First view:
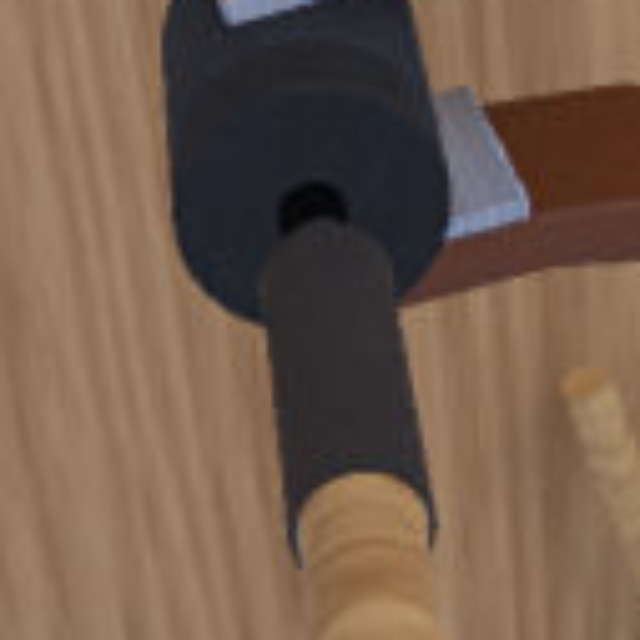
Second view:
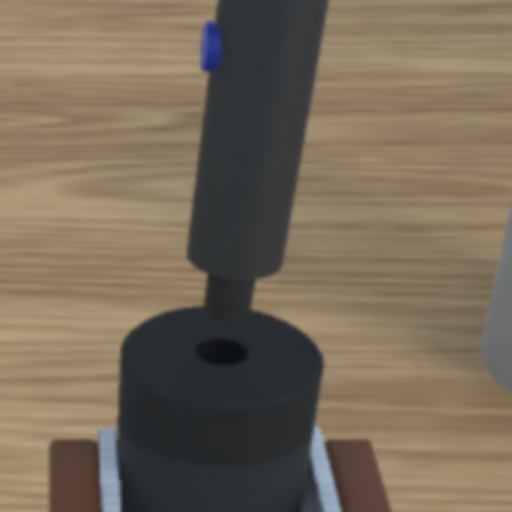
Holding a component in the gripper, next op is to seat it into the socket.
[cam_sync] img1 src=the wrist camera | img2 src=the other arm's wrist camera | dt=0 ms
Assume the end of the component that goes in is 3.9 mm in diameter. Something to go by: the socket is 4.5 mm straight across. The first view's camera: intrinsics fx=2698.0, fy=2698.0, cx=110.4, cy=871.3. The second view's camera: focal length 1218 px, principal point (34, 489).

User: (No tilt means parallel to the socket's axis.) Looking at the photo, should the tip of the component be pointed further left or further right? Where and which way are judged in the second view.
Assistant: It should be pointed further right.

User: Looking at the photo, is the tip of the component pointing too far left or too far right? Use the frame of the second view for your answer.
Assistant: It's pointing too far left.
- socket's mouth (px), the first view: (312, 214)
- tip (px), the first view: (320, 246)
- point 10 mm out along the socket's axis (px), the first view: (324, 299)
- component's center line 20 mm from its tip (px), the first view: (345, 417)
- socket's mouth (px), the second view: (221, 351)
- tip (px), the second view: (226, 311)
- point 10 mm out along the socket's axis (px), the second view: (232, 243)
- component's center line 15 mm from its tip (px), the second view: (252, 135)
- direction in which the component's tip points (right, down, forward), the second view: [-0.04, 0.80, 0.60]
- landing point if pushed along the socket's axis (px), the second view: (222, 352)
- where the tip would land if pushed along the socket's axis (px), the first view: (315, 213)
